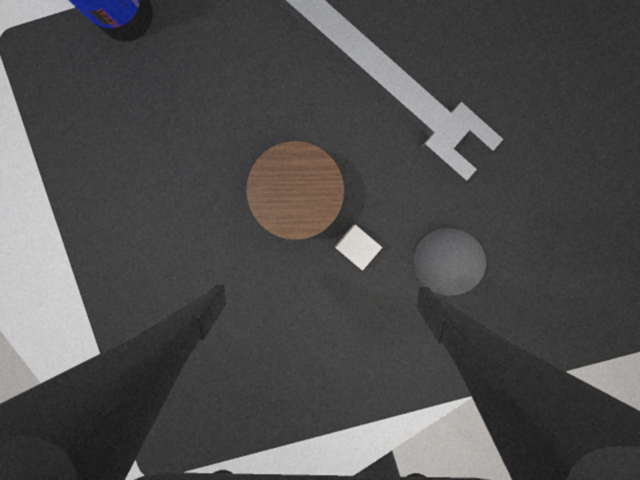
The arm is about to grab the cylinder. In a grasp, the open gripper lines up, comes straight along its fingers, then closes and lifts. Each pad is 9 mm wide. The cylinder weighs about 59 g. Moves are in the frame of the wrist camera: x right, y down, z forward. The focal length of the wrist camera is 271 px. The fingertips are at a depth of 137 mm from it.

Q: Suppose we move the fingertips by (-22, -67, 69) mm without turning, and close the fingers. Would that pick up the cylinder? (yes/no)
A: yes

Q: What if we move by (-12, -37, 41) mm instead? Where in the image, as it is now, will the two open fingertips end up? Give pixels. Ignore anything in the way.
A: (228, 226) and (375, 228)

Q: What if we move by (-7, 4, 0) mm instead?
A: (211, 302) and (403, 304)
